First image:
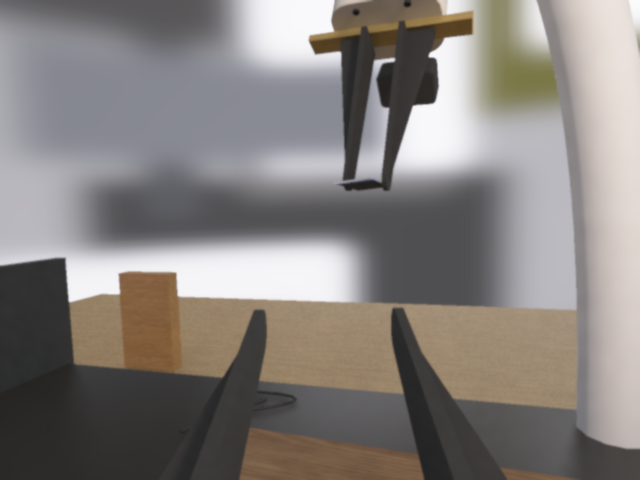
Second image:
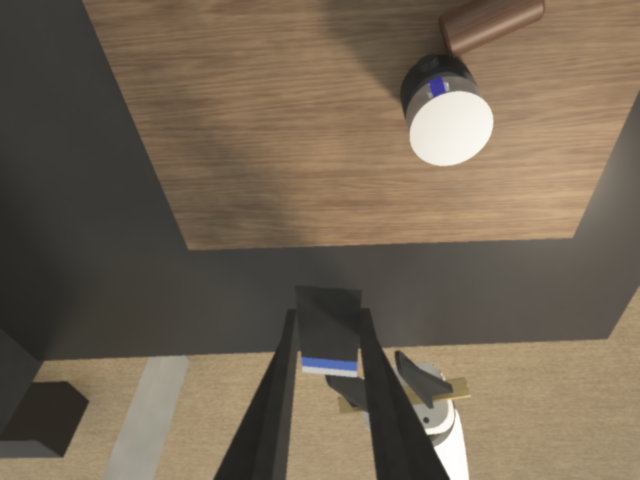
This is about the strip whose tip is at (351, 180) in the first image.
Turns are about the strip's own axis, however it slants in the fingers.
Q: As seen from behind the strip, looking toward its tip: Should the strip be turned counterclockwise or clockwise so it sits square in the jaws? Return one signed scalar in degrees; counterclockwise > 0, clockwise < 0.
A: 7
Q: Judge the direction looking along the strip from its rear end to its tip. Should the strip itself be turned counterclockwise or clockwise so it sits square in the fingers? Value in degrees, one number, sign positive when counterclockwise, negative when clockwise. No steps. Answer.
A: 7
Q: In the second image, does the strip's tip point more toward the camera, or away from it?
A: Away
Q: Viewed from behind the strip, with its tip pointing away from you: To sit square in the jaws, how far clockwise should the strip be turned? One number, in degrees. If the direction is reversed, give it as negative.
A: -7
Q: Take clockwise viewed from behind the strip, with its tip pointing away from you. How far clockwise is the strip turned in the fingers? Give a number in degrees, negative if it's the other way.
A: 7
